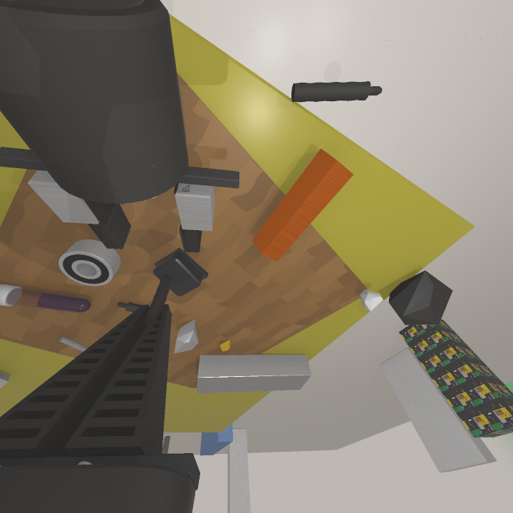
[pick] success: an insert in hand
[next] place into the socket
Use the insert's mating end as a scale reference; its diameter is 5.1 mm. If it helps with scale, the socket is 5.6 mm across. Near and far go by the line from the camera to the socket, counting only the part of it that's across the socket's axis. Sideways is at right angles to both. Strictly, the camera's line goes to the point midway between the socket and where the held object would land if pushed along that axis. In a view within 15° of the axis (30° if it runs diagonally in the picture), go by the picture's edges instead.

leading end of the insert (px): [167, 276]
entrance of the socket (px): [167, 277]
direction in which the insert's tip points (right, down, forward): [-0.17, -0.47, 0.87]
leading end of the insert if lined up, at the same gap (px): [167, 278]
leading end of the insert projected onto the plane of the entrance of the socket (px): [168, 276]
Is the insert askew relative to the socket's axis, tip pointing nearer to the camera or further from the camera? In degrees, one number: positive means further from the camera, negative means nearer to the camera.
6
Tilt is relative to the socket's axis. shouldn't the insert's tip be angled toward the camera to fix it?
yes
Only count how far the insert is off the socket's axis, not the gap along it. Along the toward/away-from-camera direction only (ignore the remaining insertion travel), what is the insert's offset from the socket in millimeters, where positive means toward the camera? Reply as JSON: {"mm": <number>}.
{"mm": 2.1}
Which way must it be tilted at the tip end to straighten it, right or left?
right
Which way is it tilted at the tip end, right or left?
left
